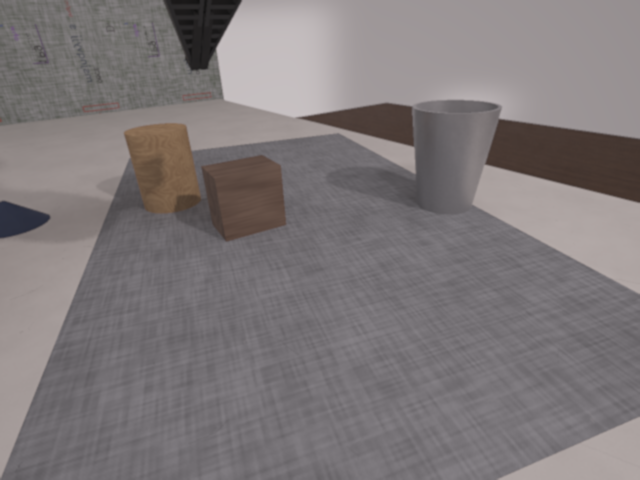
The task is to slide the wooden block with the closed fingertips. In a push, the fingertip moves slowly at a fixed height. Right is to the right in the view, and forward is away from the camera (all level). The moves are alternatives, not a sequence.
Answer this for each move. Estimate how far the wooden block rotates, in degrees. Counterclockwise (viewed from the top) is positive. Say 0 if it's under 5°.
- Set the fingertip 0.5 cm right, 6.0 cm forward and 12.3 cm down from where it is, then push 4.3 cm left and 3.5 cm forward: -43
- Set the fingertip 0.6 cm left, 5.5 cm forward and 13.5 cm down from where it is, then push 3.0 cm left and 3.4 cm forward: -33
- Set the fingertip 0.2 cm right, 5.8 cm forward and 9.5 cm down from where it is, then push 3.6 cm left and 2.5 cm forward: -27
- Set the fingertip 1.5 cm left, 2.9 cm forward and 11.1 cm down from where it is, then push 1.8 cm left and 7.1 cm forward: -42
